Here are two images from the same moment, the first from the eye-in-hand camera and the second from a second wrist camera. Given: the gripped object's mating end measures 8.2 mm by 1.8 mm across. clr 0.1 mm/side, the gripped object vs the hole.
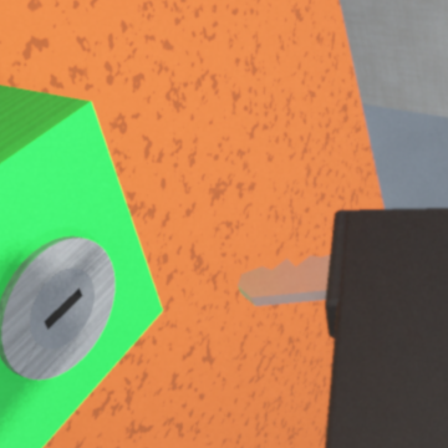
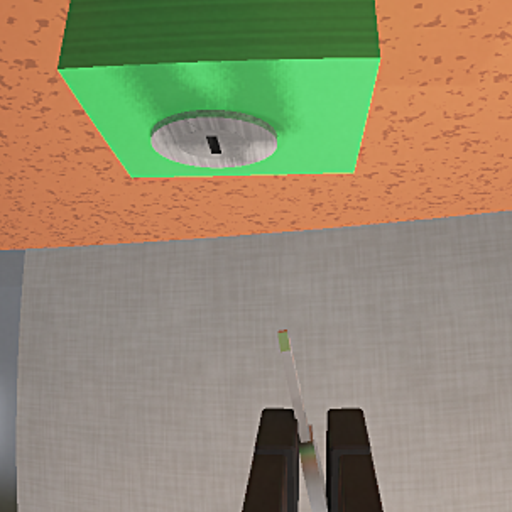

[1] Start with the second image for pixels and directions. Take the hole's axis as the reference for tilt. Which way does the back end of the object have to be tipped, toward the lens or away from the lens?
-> Toward the lens
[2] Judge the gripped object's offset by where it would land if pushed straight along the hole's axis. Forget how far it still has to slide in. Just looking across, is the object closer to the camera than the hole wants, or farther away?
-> farther away
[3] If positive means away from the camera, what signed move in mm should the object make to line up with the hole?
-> -4.1 mm
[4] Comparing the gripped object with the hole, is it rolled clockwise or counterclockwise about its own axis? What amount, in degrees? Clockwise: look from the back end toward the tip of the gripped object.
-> 1.1 deg counterclockwise
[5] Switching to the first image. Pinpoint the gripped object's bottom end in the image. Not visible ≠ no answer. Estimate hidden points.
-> (241, 284)
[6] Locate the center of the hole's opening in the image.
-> (63, 308)
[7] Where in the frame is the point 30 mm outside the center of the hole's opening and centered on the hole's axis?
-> (207, 354)
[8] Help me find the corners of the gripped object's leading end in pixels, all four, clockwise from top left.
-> (241, 273), (245, 282), (241, 294), (237, 285)
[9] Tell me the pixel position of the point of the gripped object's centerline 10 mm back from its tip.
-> (304, 277)
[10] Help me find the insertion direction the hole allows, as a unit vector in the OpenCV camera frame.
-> [-0.92, -0.18, 0.36]
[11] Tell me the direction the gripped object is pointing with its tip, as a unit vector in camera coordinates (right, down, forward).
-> [-0.96, 0.13, 0.23]
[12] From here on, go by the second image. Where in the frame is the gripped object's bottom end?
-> (282, 331)
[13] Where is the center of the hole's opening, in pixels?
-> (214, 144)
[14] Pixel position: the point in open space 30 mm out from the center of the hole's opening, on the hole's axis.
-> (211, 297)
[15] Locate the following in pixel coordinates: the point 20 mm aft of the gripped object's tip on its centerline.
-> (304, 429)
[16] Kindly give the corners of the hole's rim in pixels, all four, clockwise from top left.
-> (205, 136), (216, 135), (221, 153), (211, 153)
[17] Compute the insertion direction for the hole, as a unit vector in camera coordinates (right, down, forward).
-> [-0.03, -0.93, 0.37]
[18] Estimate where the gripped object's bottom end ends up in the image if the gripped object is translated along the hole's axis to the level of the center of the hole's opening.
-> (278, 153)
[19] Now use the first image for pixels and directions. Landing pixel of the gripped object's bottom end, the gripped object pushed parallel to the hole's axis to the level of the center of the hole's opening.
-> (61, 234)
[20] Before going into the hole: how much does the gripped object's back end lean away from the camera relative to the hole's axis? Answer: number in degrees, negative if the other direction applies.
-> 1.6
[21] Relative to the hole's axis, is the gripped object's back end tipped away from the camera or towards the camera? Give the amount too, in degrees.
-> 1.6 deg away
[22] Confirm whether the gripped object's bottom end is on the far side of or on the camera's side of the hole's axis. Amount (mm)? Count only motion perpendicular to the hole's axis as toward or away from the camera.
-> 7.1 mm to the camera's side
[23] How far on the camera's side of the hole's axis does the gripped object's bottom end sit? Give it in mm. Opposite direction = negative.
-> 7.1
